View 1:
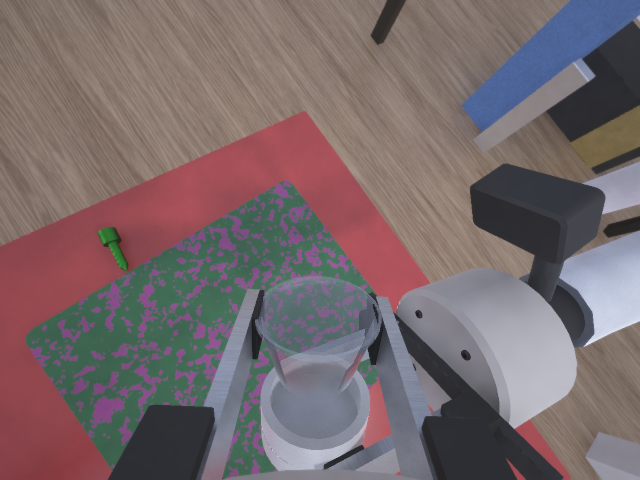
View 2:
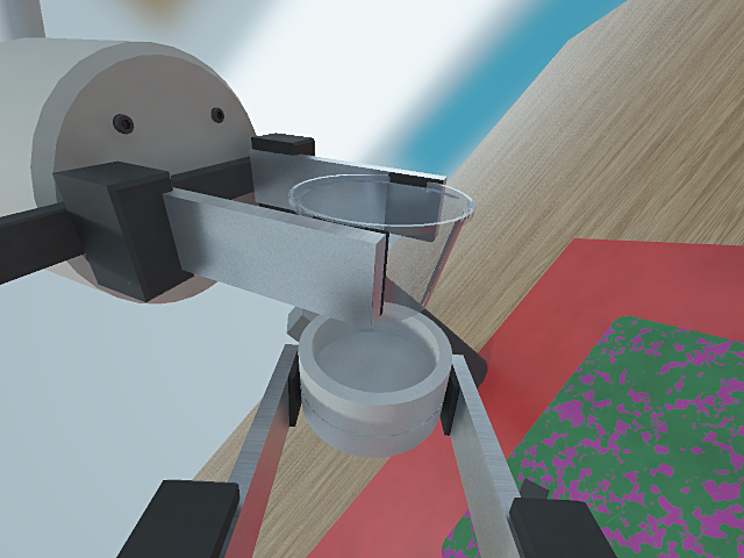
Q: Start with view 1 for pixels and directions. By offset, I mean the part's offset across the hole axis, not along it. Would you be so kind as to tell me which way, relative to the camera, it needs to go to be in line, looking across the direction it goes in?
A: Away from the camera
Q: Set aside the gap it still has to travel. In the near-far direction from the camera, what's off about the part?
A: It's too near the camera.
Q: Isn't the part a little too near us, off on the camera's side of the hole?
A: Yes
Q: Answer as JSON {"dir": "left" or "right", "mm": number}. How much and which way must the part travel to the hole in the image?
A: {"dir": "right", "mm": 1.2}
